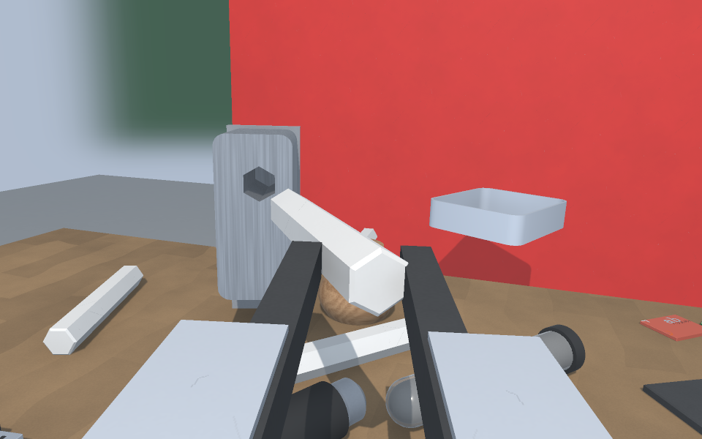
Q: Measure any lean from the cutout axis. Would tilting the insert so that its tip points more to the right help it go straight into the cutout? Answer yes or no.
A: yes
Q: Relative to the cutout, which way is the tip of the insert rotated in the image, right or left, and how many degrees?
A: Left, 16 degrees
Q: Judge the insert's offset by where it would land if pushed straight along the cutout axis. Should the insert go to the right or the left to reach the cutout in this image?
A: The left
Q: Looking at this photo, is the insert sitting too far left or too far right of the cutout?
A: It's sitting too far right.
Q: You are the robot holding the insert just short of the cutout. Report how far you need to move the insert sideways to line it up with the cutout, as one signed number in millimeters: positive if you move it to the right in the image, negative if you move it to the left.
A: -17 mm
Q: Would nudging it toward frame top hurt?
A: No
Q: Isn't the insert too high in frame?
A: No
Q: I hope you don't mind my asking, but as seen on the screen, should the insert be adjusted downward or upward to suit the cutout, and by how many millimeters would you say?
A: Upward, 3 mm
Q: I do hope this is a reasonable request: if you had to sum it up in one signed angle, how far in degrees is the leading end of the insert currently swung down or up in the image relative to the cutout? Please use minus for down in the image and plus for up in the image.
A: -2°
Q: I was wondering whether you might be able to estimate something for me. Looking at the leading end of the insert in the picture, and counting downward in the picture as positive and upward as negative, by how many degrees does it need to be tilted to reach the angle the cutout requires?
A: -2°
